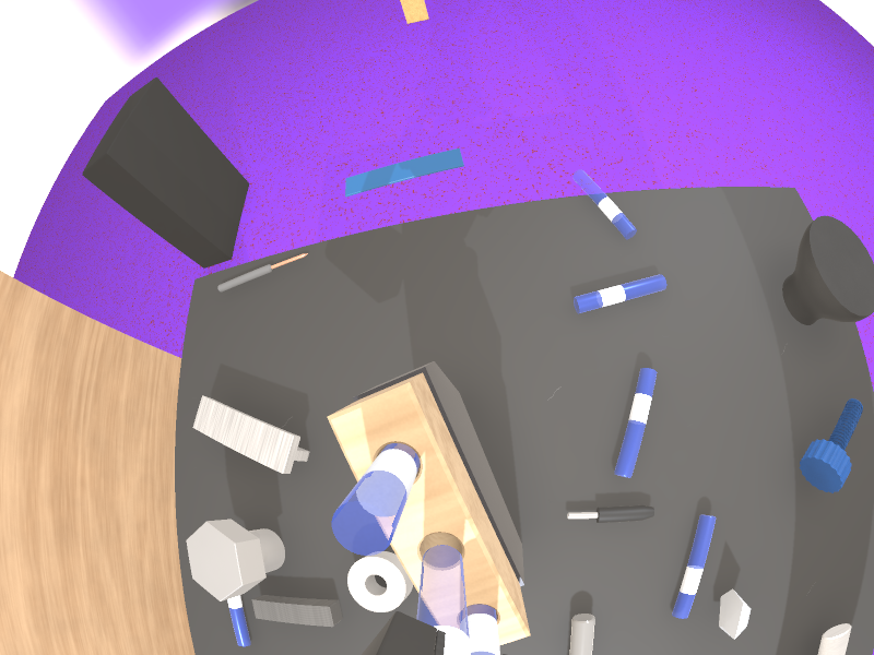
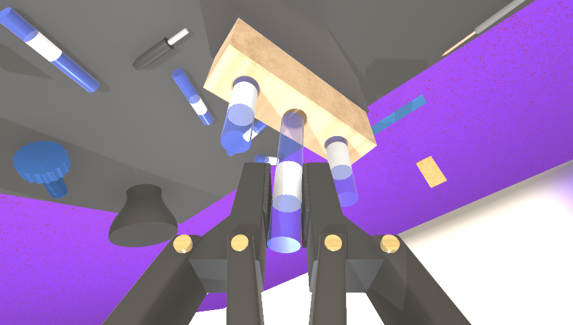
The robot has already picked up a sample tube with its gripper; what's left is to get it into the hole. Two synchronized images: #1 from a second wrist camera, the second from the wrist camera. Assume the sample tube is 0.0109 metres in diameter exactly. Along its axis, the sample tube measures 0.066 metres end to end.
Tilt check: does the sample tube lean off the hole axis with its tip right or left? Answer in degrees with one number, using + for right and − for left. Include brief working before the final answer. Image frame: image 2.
Tip at [292, 120]
50 mm back along its center line: [286, 205]
If it were straight, that would be at [294, 205]
The difference has a component of 8.3 px left
At about 2.76 px/mm, that's 8.3 / 2.76 = 3.0 mm
Its tail end leans asin(3.0 / 50) = 3° that way, so its tip points right
=> 3
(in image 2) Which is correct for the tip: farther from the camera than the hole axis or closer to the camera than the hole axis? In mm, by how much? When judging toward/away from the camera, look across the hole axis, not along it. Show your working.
Image 2: tip at [292, 120], hole at [294, 119]
Image 1: tip at [442, 559], hole at [440, 551]
Let g be the gap along the axis, d the offset away from image 2's camera, and s the offset to the right in image 2
s ≈ -1.0 mm
In image 2 it looks 0.5 mm out along the axis: 0.6 g + 0.8 d = 0.5
In image 1 it looks 2.1 mm out along the axis: 0.53 g - 0.79 d - 0.31 s = 2.1
Solving: g = 2.0 mm, d = -0.9 mm
=> Closer, 0.9 mm
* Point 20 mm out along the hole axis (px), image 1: [435, 594]
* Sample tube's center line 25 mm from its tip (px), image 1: [442, 619]
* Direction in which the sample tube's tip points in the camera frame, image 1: [0.00, -0.01, 1.00]
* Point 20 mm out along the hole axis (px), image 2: [295, 146]
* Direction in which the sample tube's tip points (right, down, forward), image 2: [0.06, -0.72, 0.70]
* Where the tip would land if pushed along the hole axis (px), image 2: [292, 118]
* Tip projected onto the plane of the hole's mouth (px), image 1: [442, 555]
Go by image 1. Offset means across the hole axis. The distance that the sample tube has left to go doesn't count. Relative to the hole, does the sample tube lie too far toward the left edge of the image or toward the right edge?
It lies too far toward the right edge.
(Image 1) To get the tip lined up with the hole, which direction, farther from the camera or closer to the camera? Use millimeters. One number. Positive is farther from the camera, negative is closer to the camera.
-1.2
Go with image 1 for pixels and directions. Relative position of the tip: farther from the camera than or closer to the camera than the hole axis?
Farther
